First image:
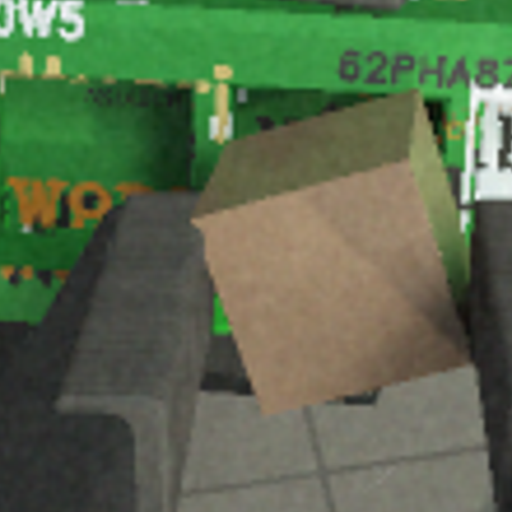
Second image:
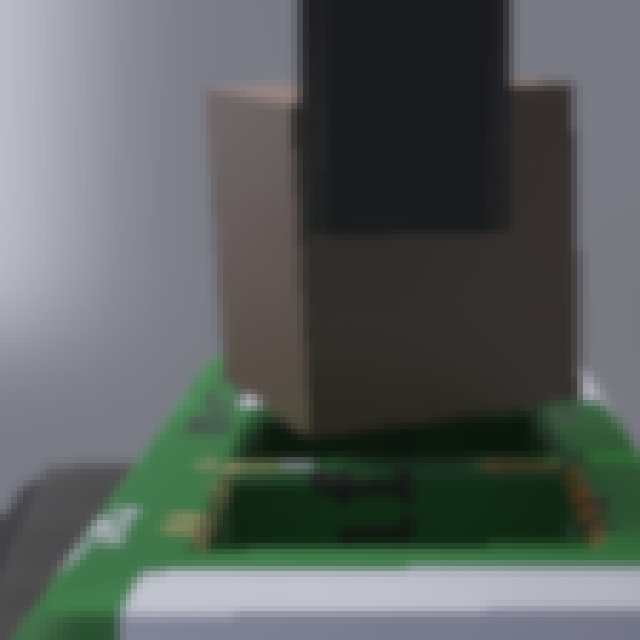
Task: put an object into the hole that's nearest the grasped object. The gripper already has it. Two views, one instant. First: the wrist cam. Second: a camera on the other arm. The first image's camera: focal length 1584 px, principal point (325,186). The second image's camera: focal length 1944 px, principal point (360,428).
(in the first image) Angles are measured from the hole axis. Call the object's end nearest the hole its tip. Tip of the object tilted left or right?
Right

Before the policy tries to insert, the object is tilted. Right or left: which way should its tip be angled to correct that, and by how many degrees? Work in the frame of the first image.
Left, 4.3 degrees

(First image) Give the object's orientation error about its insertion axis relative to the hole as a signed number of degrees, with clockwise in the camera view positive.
-21.1°

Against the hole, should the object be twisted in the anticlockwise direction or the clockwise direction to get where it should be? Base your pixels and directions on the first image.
clockwise

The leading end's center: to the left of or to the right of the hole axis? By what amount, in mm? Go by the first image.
right, 2.1 mm

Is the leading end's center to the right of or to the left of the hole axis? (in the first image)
right

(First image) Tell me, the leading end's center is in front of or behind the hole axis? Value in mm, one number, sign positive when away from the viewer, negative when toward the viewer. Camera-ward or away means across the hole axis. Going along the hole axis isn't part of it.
0.0

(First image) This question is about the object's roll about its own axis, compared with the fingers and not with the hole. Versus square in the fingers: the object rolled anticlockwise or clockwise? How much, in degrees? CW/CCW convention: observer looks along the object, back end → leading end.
anticlockwise, 18.4 deg
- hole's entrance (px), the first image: (331,194)
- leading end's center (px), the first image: (352,205)
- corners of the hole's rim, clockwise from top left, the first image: (231,91), (443,102), (426,293), (225,282)
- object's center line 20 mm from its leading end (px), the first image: (335,284)
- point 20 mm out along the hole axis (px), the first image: (328,278)
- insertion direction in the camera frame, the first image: [0.02, -0.38, 0.93]
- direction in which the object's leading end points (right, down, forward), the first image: [0.09, -0.34, 0.94]
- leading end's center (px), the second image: (395,390)
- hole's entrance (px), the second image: (396,431)
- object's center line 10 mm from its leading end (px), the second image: (389,253)
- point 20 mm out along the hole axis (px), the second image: (392,149)
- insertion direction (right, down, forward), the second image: [0.02, 0.99, 0.17]
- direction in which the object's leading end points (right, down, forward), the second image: [0.05, 0.97, 0.24]
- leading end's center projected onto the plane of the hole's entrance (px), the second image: (396,426)
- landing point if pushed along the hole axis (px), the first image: (352,195)
